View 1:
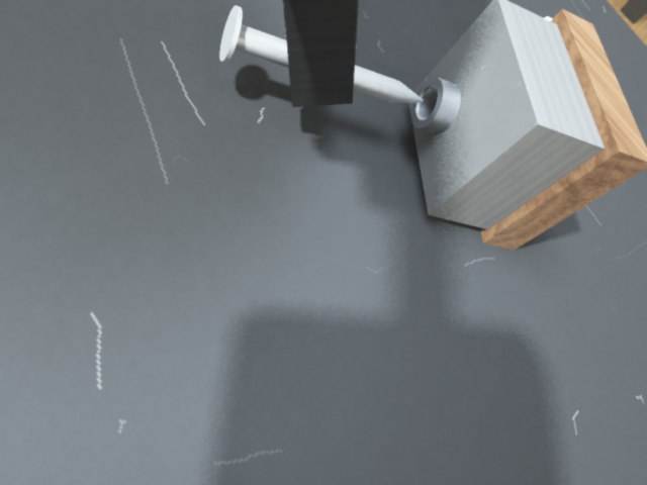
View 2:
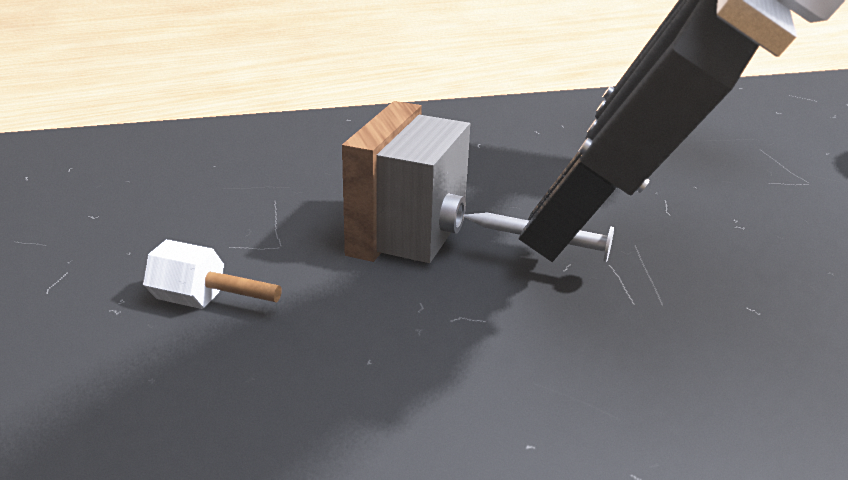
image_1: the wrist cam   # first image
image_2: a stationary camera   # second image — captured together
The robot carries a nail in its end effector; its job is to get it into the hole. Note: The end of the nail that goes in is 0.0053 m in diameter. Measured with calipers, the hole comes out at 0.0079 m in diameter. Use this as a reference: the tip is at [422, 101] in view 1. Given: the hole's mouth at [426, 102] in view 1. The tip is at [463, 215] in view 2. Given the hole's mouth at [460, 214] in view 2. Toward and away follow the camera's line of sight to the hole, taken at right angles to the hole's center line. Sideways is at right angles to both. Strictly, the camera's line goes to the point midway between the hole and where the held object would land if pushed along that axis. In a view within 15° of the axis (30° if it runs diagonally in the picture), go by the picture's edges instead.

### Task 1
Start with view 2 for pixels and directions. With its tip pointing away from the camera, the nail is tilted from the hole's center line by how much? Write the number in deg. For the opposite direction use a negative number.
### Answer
-0.2
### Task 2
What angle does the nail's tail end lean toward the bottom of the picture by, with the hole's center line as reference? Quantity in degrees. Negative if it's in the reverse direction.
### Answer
-0.1
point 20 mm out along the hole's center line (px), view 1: [358, 78]
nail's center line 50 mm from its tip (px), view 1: [231, 34]
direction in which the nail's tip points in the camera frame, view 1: [0.89, 0.17, 0.42]
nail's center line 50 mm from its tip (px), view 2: [608, 244]
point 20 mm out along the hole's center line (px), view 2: [515, 226]
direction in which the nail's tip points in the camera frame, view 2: [-0.94, -0.20, 0.28]
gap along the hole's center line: 1.4 mm
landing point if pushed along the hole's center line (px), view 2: [459, 215]
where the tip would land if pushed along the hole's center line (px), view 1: [426, 102]
